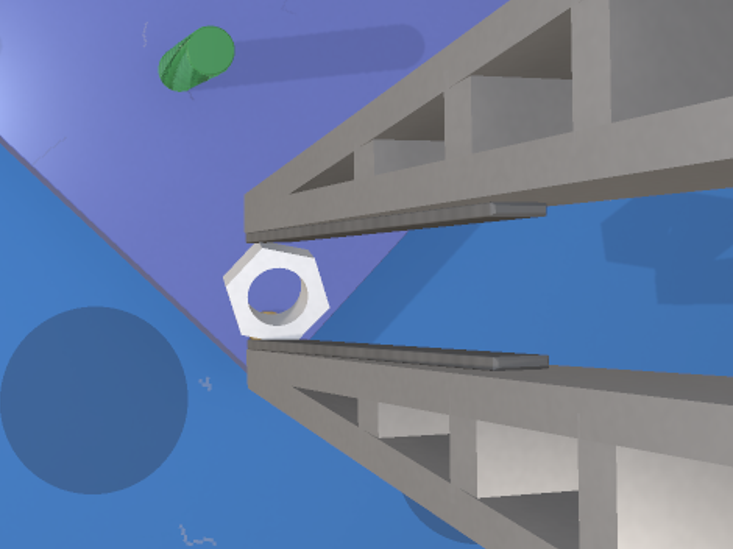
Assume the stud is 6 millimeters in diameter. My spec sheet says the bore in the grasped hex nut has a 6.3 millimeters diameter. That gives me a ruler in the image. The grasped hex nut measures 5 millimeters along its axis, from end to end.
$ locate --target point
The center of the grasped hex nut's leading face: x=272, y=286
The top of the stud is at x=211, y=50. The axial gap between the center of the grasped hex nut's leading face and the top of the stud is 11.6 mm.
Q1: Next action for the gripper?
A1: Tilt the grasped hex nut's rear end 9° right and 9° up in the image, pivoting on its leading end. Move the grasped hex nut 4.4 mm left and 27.2 mm up in the image. Then slide it straight on.

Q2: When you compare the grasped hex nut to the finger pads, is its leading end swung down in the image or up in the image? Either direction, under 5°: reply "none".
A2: Up

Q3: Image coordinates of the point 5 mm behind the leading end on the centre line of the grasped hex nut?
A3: x=277, y=296

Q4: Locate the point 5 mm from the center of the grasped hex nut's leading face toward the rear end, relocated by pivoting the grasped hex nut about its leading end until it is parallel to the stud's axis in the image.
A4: x=285, y=289

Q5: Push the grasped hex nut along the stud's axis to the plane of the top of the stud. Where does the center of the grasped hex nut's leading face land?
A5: x=244, y=280
